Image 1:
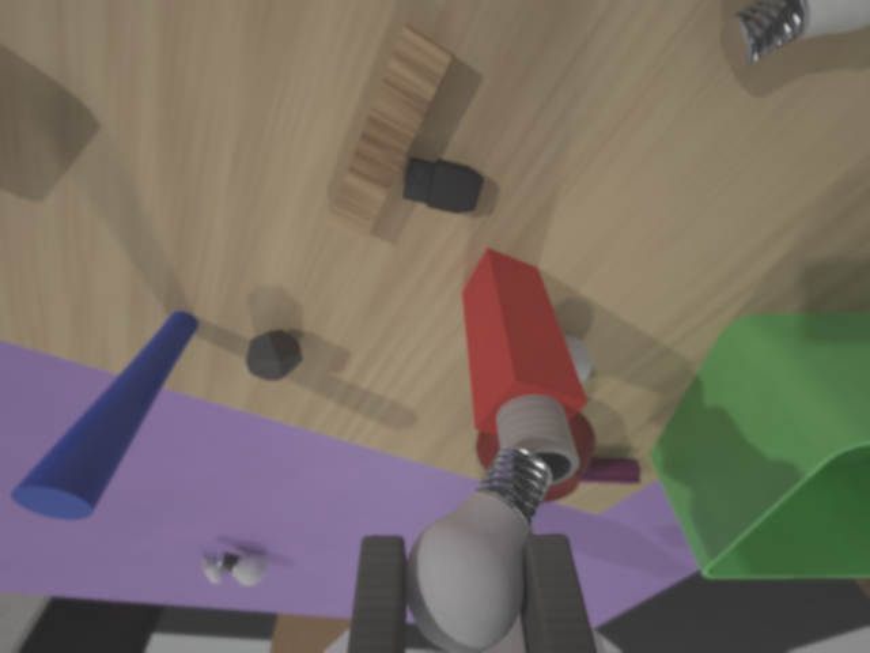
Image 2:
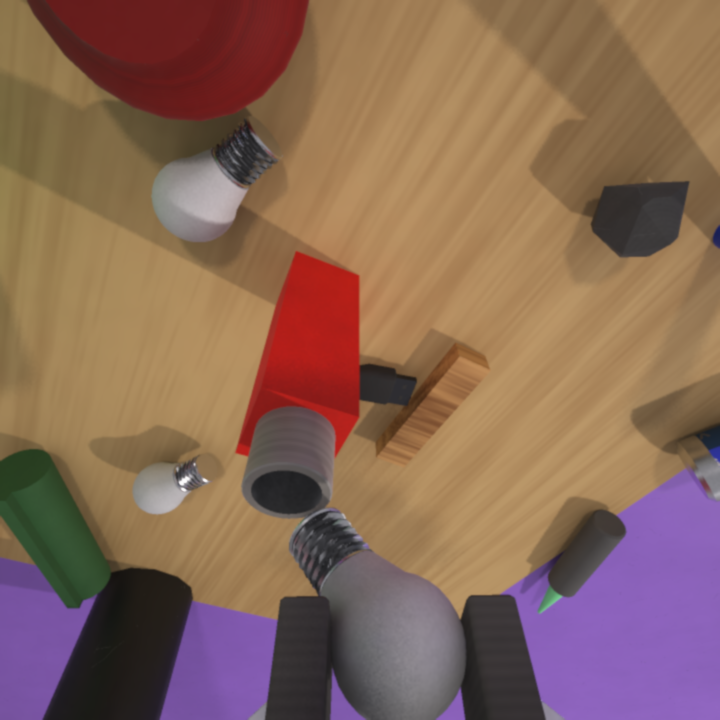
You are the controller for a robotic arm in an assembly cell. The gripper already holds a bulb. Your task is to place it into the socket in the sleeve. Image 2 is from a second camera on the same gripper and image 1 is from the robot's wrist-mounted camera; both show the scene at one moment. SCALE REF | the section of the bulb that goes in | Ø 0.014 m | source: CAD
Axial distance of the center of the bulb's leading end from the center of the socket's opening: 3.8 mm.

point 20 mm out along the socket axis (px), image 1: x=559, y=549
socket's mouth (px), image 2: x=286, y=493
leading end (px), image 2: x=315, y=530
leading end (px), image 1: x=525, y=464
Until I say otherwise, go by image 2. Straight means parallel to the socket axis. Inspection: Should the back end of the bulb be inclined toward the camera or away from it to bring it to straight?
The back end should be inclined 11° away from the camera.
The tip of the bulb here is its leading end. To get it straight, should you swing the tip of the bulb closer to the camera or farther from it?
closer
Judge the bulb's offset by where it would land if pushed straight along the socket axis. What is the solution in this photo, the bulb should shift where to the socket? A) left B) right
A
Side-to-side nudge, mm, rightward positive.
-7 mm
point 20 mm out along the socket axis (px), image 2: x=273, y=585
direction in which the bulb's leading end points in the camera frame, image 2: [-0.57, -0.44, 0.70]
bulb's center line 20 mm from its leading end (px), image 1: x=485, y=537
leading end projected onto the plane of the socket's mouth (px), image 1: x=523, y=450
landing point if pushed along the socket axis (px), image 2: x=316, y=515
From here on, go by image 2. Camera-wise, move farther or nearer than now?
Nearer
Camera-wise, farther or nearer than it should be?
Farther
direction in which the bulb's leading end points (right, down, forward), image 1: [0.56, -0.59, 0.58]
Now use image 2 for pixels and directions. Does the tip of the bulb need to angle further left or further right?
Further right
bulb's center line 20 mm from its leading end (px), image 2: x=367, y=603
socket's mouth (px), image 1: x=541, y=468
